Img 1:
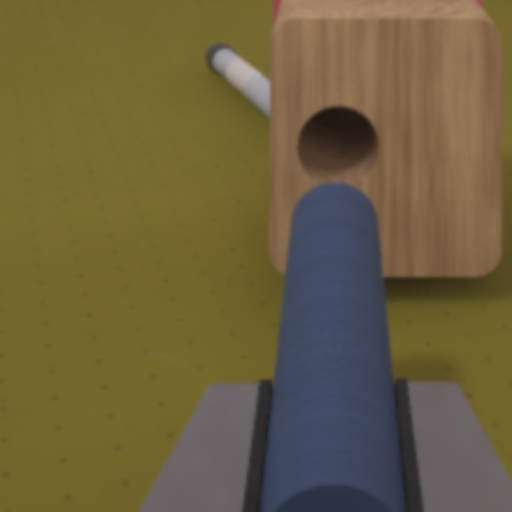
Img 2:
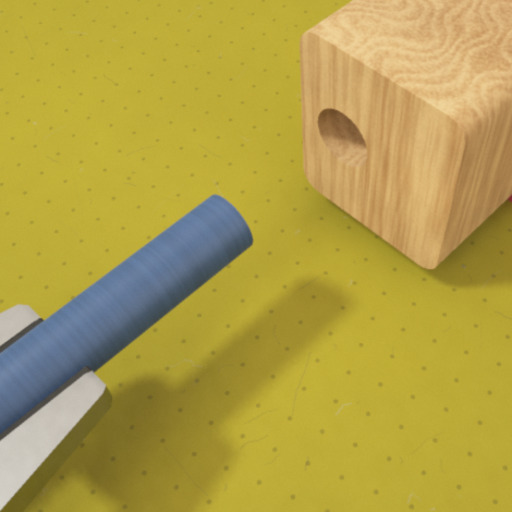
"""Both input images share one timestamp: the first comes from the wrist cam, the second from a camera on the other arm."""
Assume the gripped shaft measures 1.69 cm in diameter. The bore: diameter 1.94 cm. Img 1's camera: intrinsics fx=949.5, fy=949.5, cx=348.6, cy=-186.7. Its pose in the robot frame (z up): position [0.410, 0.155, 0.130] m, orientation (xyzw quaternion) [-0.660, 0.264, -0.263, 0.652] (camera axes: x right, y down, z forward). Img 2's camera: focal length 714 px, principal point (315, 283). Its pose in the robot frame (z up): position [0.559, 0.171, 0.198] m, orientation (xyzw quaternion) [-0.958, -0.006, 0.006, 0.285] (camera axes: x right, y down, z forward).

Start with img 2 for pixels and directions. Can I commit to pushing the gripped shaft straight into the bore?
Yes. It's lined up and straight, so slide it straight in.
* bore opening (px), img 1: (338, 146)
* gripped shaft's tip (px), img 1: (334, 225)
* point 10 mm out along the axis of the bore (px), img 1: (338, 162)
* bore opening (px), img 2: (342, 138)
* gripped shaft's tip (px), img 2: (231, 221)
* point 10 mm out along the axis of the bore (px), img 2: (318, 157)
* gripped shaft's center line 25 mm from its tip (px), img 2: (157, 278)
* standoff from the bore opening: 42 mm
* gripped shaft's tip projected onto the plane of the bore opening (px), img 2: (340, 136)
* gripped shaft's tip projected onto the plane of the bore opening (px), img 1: (334, 145)
